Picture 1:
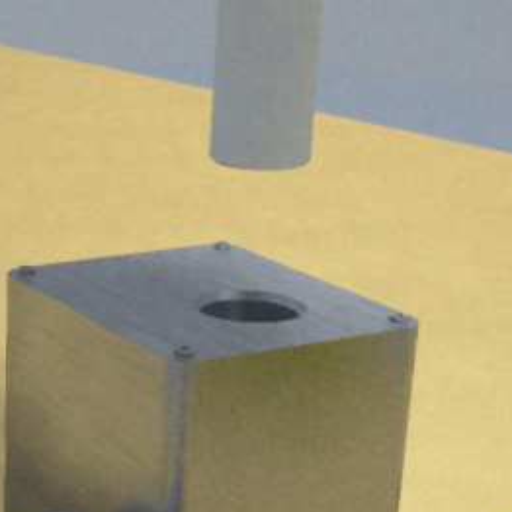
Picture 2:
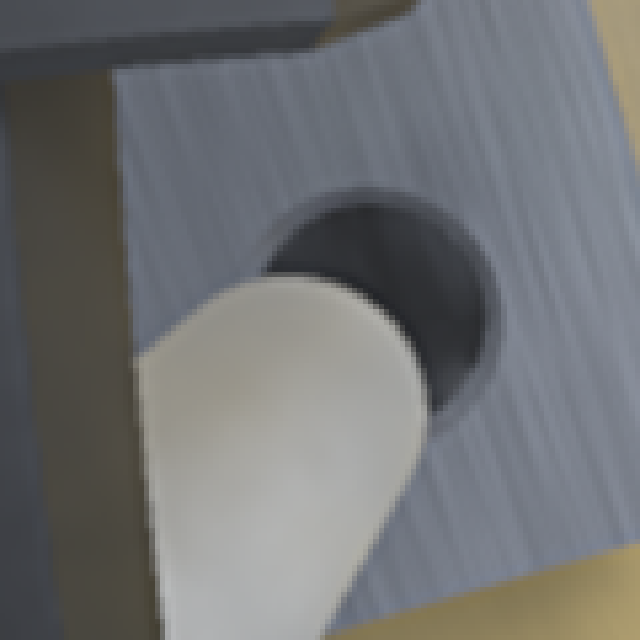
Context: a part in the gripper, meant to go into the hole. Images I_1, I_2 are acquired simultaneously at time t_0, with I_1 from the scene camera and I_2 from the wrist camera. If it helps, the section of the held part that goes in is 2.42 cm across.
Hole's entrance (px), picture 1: (249, 305)
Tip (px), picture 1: (259, 161)
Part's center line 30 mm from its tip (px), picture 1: (268, 33)
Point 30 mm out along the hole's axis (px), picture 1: (257, 185)
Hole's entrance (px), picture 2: (365, 323)
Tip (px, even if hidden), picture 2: (290, 410)
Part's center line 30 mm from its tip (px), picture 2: (203, 515)
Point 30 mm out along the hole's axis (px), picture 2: (304, 394)
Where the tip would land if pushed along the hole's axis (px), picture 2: (365, 323)
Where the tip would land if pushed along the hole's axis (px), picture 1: (249, 305)
